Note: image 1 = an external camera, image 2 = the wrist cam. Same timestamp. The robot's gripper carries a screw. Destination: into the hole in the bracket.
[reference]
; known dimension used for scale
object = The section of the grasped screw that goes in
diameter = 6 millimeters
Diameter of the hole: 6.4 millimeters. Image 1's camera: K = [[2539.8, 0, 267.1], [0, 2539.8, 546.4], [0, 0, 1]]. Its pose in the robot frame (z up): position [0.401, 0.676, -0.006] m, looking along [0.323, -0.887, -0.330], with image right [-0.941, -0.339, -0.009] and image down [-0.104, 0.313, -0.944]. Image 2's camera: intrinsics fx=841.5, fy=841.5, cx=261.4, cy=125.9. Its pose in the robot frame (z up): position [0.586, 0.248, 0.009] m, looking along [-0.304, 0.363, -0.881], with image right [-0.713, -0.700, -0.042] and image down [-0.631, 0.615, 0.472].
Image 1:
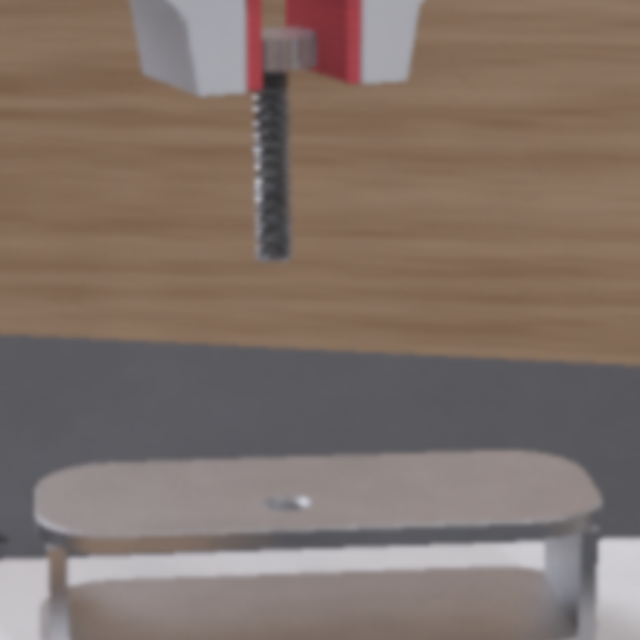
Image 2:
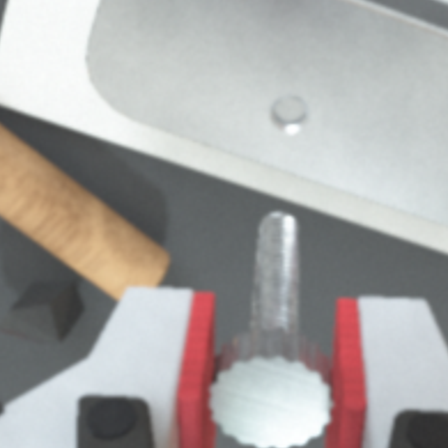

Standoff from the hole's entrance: 40.7 mm
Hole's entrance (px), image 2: (289, 113)
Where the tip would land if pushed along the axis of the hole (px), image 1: (276, 501)
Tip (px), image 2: (279, 227)

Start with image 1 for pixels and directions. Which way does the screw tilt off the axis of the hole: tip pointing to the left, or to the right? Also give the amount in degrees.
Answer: Right, 0.6°
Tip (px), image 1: (274, 258)
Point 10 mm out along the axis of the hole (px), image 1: (285, 444)
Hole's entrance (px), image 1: (286, 503)
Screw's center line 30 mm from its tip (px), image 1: (271, 69)
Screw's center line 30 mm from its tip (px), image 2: (272, 369)

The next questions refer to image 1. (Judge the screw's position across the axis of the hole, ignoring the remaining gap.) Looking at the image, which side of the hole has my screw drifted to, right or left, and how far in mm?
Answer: Left, 1.6 mm

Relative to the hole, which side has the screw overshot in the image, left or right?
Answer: Left
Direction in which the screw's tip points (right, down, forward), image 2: [0.05, -0.46, 0.89]
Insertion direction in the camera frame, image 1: [0.01, 0.94, 0.33]
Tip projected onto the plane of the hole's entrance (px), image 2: (284, 106)
